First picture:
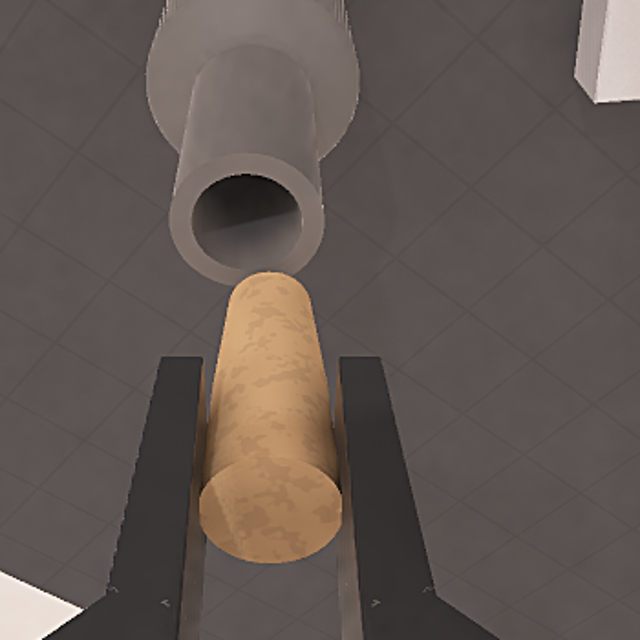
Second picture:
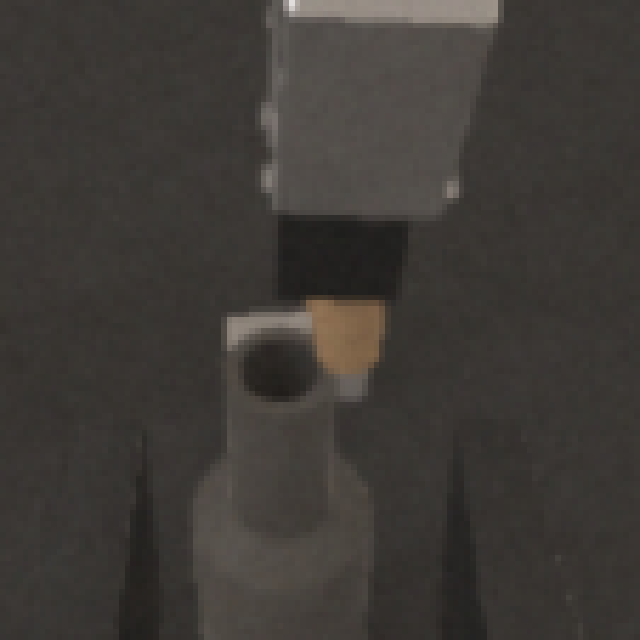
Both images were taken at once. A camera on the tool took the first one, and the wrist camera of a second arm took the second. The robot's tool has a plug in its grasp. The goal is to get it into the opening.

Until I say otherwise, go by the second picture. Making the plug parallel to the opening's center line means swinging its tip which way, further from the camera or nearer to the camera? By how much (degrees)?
further, 0.1°
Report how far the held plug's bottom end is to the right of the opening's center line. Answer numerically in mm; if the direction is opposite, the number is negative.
14.5
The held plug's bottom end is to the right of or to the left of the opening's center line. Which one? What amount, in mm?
right, 14.5 mm
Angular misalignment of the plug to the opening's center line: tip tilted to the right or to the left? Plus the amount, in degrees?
right, 4.1°
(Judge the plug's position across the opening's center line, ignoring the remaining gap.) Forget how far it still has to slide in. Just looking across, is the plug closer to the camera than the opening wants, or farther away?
farther away
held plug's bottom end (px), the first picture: (269, 307)
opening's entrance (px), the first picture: (246, 223)
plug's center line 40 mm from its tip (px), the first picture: (270, 479)
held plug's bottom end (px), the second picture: (348, 350)
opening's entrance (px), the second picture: (279, 369)
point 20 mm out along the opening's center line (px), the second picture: (279, 306)
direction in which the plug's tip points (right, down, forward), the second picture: [0.07, 0.67, 0.74]
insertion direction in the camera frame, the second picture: [0.00, 0.67, 0.74]
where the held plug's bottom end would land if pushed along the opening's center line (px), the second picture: (348, 357)
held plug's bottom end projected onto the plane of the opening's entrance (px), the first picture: (269, 299)
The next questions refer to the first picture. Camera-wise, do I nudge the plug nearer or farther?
nearer
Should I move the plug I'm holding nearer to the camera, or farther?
I should move it nearer.
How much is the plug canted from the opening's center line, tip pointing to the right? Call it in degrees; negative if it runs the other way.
-0.1
